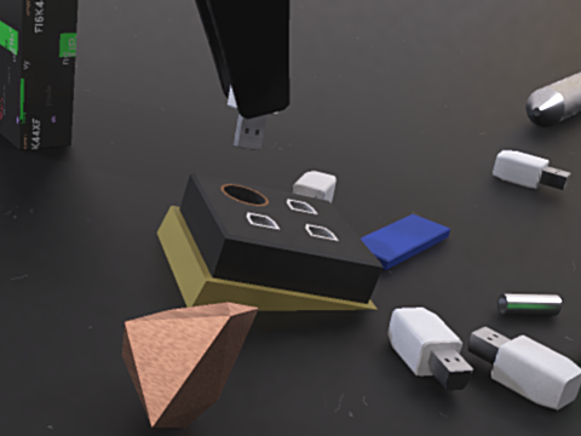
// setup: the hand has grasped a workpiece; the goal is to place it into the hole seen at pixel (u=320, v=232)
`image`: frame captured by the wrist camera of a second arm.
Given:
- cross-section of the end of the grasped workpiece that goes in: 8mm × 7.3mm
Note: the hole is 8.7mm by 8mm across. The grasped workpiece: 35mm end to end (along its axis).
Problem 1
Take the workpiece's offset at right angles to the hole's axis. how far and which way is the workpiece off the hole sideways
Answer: 34 mm left
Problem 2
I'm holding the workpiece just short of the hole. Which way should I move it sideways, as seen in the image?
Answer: Right.
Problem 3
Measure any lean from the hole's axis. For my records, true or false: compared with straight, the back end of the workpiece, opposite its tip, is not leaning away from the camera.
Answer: False
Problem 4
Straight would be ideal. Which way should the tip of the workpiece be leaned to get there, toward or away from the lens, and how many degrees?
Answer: Away from the lens, 9°
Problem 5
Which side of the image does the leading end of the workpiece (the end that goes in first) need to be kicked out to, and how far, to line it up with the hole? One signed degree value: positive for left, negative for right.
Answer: 9°
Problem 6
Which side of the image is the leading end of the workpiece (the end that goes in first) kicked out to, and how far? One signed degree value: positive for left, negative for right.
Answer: -9°
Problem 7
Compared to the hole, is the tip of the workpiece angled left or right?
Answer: Right.
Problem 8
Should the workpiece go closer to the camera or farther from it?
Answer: Farther
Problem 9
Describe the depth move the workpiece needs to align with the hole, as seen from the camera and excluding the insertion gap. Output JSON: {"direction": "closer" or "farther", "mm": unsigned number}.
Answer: {"direction": "farther", "mm": 19}
